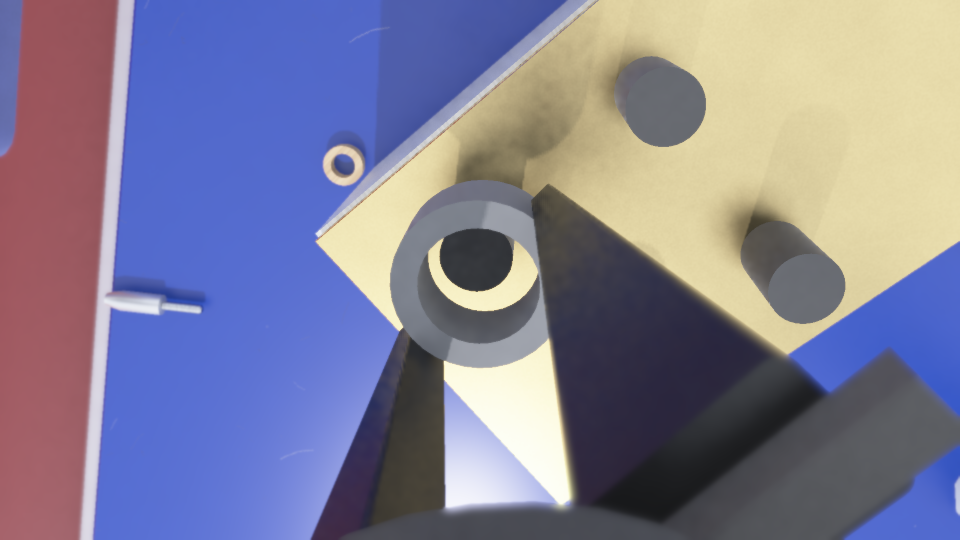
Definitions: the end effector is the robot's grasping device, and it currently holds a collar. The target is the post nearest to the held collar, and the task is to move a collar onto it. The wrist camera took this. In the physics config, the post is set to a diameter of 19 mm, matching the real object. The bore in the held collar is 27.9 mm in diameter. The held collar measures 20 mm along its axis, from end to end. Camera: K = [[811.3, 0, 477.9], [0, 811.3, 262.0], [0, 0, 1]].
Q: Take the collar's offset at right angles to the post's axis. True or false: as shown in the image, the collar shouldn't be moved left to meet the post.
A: False

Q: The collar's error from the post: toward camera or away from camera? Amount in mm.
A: Toward camera, 2 mm.

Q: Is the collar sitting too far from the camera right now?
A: No

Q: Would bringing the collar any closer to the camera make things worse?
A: Yes
